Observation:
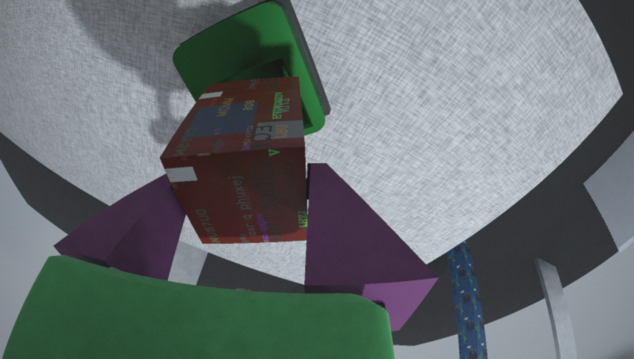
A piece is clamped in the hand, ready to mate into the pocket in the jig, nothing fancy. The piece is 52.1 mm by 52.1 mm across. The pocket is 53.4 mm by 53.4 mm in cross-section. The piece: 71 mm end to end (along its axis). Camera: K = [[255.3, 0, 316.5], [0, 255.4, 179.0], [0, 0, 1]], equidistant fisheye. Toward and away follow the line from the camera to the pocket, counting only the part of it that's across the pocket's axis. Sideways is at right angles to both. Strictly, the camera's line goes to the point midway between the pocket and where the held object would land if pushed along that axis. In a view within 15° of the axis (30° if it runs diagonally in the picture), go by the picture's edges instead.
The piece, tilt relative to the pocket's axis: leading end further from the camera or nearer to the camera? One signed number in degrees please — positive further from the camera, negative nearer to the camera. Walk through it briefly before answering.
Leading end at [258, 119]
50 mm back along its center line: [247, 171]
If it were straight, that would be at [240, 172]
The difference has a component of 2.5 px nearer to the camera
At about 1.62 px/mm, that's 2.5 / 1.62 = 1.5 mm
Its rear end leans asin(1.5 / 50) = 2° that way, so its leading end points further from the camera
Answer: 2

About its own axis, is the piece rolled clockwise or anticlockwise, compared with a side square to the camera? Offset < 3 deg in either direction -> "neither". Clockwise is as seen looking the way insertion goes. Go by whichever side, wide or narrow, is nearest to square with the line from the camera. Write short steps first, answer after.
Across its leading end, its midline runs from [217, 123] to [300, 116]
Square to the camera, that would run from [217, 111] to [298, 128]
So it's rolled about 18° anticlockwise
Answer: anticlockwise

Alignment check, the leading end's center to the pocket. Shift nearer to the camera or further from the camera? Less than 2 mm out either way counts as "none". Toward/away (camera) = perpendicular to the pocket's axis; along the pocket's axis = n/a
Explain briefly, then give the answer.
Leading end at [258, 119], pocket at [261, 105]
Gap along the axis ≈ 25.1 mm
Pushed straight in, it lands at [264, 102]
Its miss has a component of 4.5 px nearer to the camera
Scale that way ≈ 1.27 px/mm
Offset = 4.5 / 1.27 = 3.5 mm
Answer: further

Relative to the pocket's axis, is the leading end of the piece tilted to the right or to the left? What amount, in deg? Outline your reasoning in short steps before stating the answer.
Leading end at [258, 119]
50 mm back along its center line: [247, 171]
If it were straight, that would be at [240, 172]
The difference has a component of 5.9 px to the right
At about 2.17 px/mm, that's 5.9 / 2.17 = 2.7 mm
Its rear end leans asin(2.7 / 50) = 3° that way, so its leading end points to the left
Answer: 3 deg left

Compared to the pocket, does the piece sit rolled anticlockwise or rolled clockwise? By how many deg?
19 deg clockwise

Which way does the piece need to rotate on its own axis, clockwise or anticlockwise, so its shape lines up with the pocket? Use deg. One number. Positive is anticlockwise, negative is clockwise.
19
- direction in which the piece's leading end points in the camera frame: [-0.09, -0.66, 0.74]
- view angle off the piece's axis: 29 deg
